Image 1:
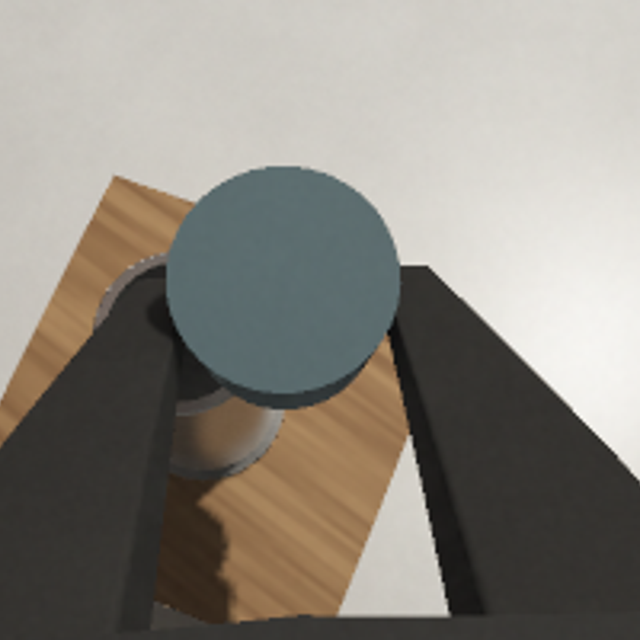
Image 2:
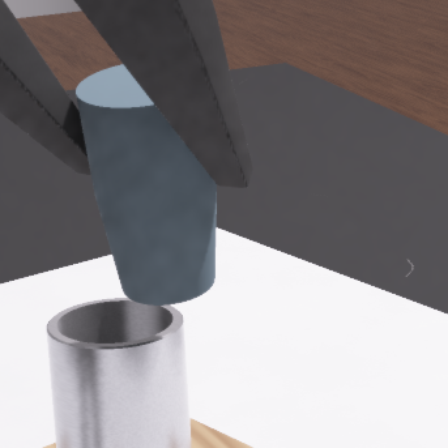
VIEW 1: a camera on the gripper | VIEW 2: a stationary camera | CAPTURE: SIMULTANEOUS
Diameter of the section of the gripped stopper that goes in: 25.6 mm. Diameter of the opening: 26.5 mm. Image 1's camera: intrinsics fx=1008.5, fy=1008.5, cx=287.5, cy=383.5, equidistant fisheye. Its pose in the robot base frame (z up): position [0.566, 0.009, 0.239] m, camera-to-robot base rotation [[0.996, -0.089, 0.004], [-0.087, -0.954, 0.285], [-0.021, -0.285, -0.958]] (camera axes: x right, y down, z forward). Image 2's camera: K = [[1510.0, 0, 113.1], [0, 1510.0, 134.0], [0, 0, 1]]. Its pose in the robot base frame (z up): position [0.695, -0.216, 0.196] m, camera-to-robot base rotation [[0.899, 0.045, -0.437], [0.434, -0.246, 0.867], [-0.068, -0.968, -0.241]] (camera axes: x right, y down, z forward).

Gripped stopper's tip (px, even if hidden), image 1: [286, 346]
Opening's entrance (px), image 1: [178, 330]
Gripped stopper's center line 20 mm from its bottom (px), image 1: [285, 321]
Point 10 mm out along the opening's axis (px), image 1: [171, 310]
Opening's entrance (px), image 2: [114, 321]
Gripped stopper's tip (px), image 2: [168, 282]
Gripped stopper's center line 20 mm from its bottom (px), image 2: [157, 197]
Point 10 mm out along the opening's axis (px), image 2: [111, 279]
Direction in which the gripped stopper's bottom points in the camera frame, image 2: [0.13, 0.92, 0.37]
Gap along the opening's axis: 14.5 mm
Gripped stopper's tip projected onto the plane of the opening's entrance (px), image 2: [172, 345]
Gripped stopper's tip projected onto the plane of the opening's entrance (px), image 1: [288, 373]
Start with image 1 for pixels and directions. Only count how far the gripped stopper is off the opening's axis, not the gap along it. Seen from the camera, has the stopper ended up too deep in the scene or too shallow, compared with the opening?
Too shallow
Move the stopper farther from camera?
Yes
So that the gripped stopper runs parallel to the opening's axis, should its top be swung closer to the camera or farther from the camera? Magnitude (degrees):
8 degrees farther
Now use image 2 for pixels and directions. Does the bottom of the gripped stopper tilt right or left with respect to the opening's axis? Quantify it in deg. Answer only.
4 degrees right
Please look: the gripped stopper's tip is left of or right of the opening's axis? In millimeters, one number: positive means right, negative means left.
12.4
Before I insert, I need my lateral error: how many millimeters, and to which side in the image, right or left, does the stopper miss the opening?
12.4 mm, right
